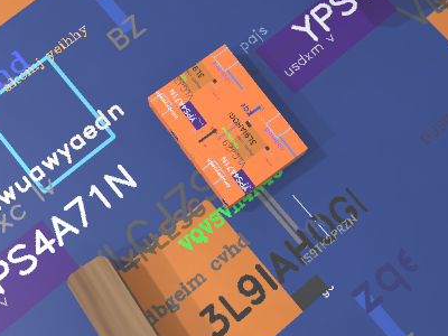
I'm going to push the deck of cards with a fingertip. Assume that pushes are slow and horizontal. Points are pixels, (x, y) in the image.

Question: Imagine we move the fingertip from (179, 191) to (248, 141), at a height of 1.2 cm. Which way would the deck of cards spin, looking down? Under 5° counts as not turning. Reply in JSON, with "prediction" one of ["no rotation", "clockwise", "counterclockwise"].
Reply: {"prediction": "counterclockwise"}
